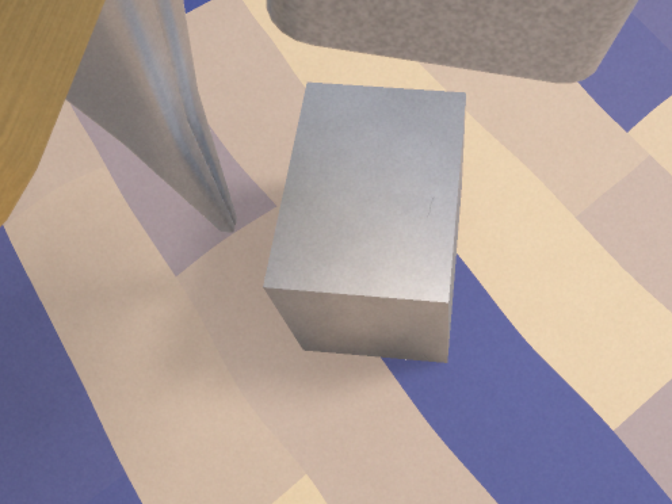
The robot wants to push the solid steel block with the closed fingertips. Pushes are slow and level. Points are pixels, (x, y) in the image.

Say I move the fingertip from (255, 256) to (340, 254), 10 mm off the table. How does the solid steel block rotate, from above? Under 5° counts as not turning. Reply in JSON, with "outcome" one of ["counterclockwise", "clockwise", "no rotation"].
{"outcome": "no rotation"}
